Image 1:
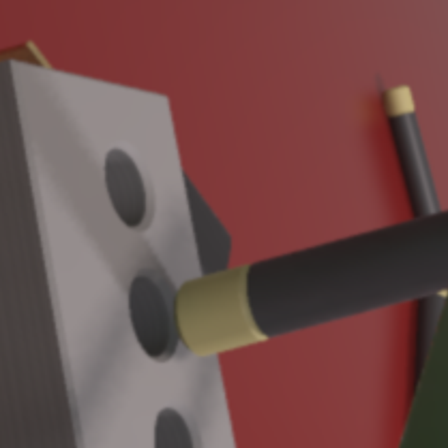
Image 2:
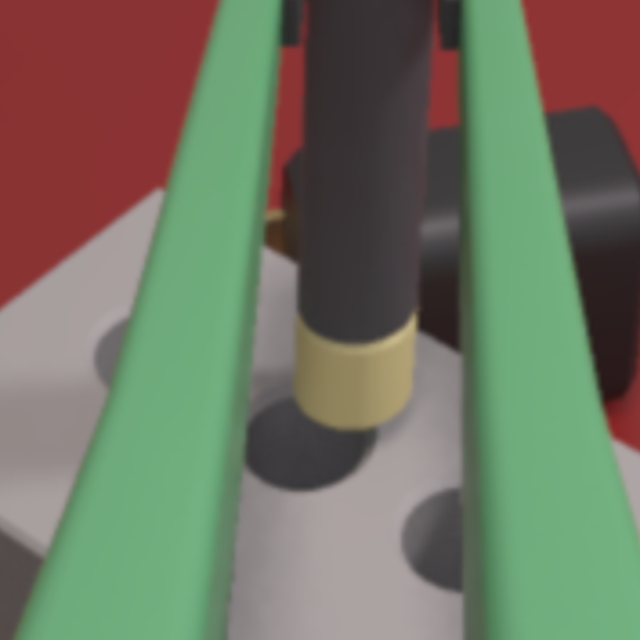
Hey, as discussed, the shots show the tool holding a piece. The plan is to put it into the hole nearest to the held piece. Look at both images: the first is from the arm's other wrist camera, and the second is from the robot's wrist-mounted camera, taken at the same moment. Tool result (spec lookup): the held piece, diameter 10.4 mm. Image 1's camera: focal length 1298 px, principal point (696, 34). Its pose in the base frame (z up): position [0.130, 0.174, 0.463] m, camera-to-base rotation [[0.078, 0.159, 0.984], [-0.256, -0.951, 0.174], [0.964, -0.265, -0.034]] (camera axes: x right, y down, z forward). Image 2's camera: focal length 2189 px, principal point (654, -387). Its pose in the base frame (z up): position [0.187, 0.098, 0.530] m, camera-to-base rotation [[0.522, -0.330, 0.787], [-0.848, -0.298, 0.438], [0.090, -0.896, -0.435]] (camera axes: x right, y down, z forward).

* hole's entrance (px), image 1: (154, 314)
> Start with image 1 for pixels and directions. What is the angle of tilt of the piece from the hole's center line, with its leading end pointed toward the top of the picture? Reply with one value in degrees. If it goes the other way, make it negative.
0
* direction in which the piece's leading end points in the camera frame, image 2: [-0.09, 0.90, 0.42]
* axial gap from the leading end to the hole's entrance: 2.1 mm
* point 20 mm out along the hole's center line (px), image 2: (309, 259)
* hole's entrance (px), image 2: (304, 434)
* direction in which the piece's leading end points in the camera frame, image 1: [-0.96, 0.27, 0.02]
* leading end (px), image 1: (188, 320)
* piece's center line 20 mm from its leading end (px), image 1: (331, 281)
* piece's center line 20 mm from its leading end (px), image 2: (361, 215)
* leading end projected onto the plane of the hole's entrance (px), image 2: (351, 410)
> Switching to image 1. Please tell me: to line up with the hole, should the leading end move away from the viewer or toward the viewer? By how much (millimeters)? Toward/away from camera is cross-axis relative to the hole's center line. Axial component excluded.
4.6 mm toward
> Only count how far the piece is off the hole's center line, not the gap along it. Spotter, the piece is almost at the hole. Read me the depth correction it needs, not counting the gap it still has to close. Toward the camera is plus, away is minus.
+4.6 mm
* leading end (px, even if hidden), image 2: (352, 392)
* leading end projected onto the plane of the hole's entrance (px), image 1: (173, 324)
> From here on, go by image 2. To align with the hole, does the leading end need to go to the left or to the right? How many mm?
4.1 mm left
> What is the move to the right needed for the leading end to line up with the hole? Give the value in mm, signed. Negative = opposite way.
-4.1
